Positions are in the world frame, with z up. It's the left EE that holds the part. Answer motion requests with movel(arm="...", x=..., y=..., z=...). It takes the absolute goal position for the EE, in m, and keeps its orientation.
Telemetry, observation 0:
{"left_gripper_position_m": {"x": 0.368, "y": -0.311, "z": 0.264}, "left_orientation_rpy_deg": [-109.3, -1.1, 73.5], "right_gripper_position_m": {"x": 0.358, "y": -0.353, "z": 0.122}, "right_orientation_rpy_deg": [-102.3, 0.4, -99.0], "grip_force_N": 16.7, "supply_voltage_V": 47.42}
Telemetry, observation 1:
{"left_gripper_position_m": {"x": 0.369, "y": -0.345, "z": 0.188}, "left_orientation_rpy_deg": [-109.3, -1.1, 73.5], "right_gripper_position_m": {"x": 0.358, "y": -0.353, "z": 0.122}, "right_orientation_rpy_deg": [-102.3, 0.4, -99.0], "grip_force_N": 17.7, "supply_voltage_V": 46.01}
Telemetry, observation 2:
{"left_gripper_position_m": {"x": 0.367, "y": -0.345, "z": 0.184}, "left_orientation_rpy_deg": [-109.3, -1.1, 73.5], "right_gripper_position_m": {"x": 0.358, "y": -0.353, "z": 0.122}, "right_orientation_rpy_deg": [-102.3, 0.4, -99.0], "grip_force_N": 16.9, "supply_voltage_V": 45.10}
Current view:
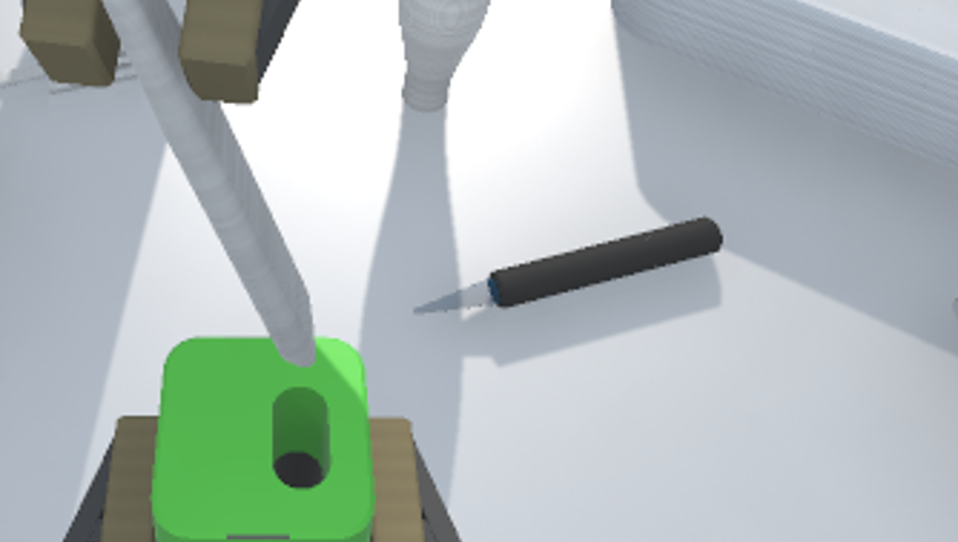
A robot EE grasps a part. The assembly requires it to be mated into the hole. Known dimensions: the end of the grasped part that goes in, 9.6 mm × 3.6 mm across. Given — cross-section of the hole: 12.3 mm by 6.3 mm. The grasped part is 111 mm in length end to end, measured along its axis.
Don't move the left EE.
movel(arm="left", x=0.367, y=-0.345, z=0.184)
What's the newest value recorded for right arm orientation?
[-102.3, 0.4, -99.0]
